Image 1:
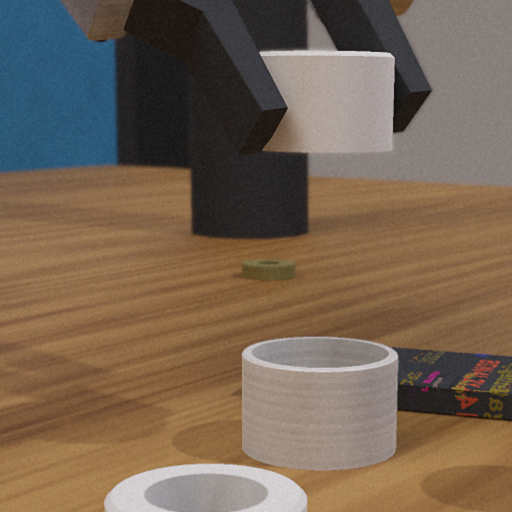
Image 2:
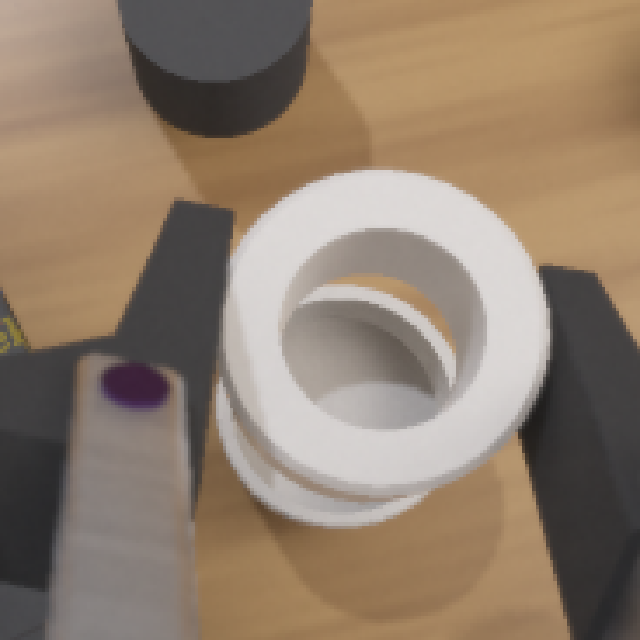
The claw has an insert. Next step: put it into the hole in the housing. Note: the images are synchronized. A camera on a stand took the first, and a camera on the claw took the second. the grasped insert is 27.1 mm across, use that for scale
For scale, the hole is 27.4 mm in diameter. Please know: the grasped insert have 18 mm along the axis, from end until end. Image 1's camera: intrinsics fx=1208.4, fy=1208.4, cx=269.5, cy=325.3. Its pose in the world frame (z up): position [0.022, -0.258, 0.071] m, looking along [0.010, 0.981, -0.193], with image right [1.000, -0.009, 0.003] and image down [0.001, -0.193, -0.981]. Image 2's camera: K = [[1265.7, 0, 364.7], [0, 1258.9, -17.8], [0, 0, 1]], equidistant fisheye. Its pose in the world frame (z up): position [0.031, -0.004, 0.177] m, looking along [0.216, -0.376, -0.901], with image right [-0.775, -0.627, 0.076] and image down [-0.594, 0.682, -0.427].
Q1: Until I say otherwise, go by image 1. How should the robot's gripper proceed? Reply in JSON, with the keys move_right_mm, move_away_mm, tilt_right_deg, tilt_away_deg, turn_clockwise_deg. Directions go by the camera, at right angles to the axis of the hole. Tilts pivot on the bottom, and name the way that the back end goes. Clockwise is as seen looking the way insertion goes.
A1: {"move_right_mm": 0.1, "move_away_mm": 0.0, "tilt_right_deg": 0, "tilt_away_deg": 0, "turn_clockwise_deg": 0}
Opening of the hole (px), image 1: [319, 352]
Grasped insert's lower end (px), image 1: [321, 149]
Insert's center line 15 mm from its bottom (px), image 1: [322, 69]
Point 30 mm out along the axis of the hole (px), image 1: [321, 201]
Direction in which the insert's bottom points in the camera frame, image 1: [-0.01, 0.98, 0.19]
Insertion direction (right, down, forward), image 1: [0.00, 0.98, 0.19]
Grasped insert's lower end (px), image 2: [367, 359]
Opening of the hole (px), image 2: [341, 404]
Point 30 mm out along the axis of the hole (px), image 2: [359, 373]
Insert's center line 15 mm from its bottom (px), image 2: [380, 334]
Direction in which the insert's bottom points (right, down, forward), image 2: [-0.07, 0.43, 0.90]
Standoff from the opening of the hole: 40 mm
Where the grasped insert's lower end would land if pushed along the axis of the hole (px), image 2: [342, 405]
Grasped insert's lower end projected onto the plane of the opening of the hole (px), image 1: [319, 352]
